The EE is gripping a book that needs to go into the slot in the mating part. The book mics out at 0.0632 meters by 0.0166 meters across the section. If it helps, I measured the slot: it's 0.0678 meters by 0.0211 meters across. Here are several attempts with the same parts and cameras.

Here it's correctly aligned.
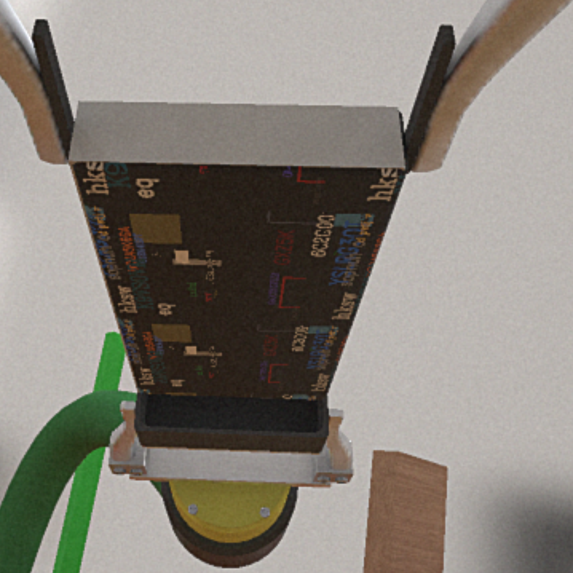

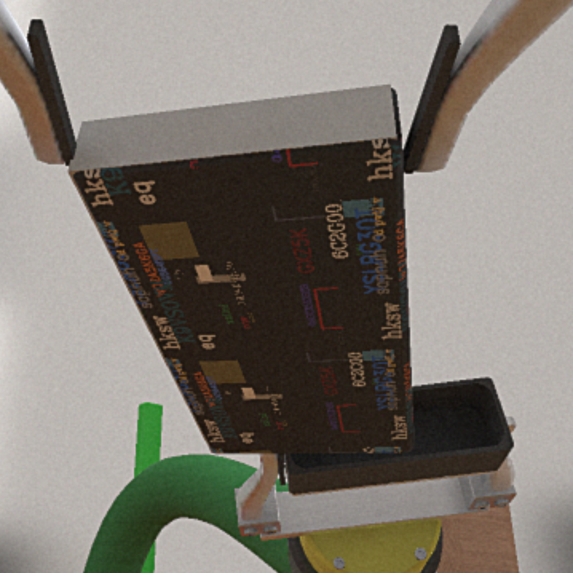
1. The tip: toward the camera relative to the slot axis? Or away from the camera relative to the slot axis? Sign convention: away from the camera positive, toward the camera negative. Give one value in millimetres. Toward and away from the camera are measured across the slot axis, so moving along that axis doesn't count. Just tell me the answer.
-8.9

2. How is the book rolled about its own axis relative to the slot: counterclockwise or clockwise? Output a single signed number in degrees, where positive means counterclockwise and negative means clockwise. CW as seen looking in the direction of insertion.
-9

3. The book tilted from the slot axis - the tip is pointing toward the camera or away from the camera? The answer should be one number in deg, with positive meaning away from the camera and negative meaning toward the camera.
-4
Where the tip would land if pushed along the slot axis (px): [309, 435]

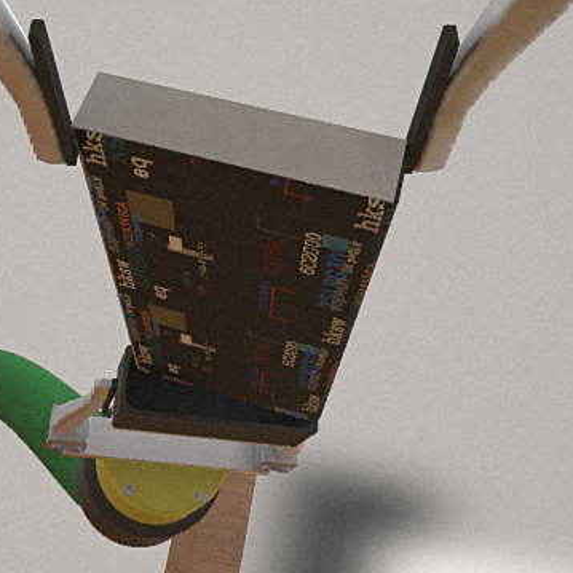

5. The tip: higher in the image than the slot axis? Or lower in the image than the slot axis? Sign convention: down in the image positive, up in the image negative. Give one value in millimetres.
-1.3

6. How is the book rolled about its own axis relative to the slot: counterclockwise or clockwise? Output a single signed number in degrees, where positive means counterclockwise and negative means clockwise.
-15

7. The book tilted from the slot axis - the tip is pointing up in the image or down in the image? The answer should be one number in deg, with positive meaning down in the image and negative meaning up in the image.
3
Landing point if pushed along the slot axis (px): [222, 385]

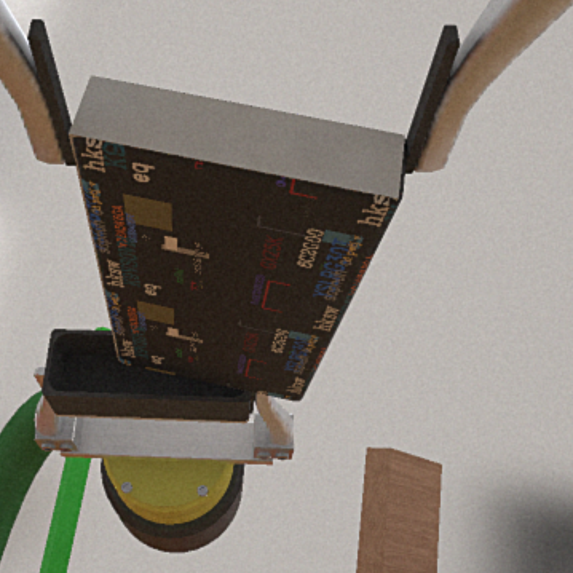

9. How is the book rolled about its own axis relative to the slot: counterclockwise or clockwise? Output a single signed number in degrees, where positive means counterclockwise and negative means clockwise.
-10

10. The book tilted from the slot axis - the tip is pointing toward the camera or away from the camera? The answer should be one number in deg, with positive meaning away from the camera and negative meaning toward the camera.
3
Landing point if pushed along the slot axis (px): [213, 362]

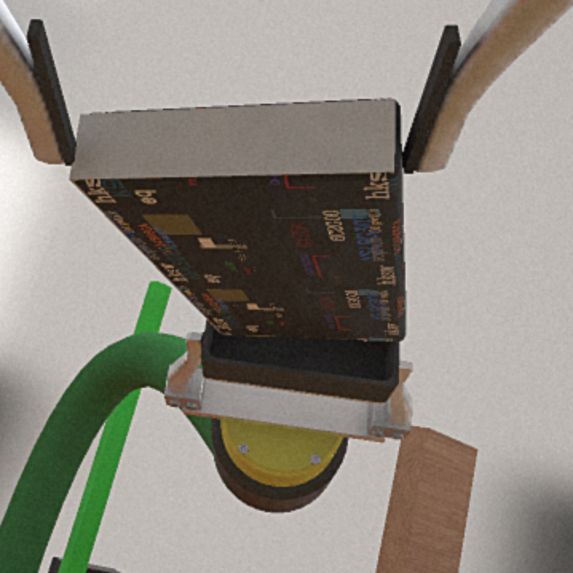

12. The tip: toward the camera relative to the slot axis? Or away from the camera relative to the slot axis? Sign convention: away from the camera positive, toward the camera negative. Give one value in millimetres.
3.3

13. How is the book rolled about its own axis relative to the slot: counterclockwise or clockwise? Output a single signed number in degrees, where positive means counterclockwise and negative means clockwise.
2

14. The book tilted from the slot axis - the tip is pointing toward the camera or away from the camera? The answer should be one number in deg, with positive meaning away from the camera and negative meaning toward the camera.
10
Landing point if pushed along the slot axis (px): [306, 334]

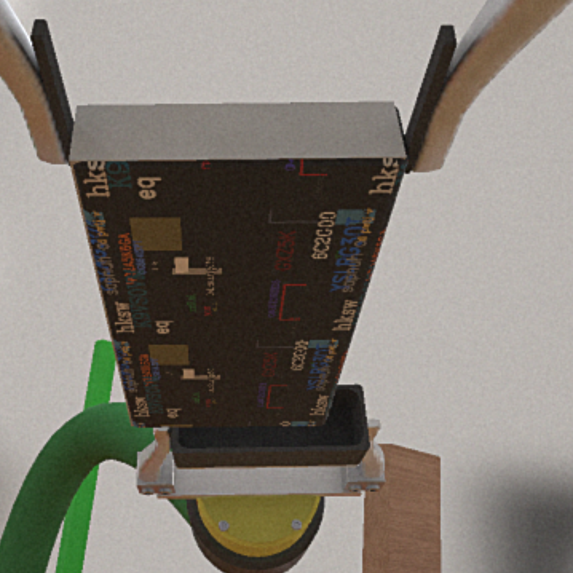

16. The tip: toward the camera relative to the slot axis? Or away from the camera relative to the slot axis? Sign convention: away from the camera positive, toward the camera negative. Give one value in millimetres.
-5.5

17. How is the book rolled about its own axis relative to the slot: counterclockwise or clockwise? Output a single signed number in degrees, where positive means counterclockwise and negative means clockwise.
0

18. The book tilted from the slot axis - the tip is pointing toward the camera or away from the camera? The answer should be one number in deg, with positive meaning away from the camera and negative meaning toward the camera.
-5
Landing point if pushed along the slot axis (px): [227, 428]

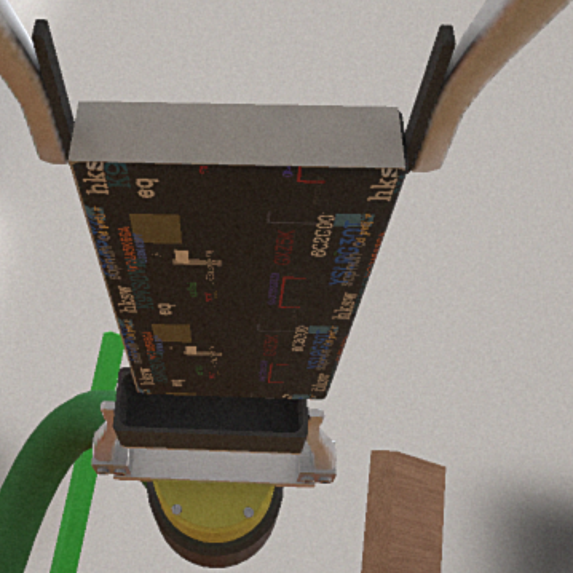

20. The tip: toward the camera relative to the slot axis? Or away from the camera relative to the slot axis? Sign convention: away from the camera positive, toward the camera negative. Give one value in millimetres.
0.2

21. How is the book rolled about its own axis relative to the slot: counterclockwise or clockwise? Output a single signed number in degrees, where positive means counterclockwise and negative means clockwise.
0

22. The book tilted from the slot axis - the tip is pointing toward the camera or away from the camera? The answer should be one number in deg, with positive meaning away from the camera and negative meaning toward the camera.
0
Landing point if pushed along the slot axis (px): [231, 400]

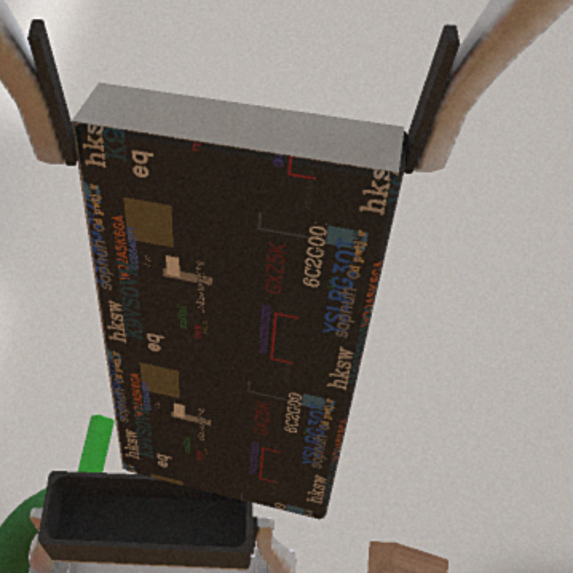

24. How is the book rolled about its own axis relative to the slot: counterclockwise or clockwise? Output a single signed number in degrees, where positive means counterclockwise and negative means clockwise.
-12

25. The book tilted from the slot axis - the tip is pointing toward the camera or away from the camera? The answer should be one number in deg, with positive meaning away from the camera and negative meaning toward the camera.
-10
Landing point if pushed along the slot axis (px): [226, 501]
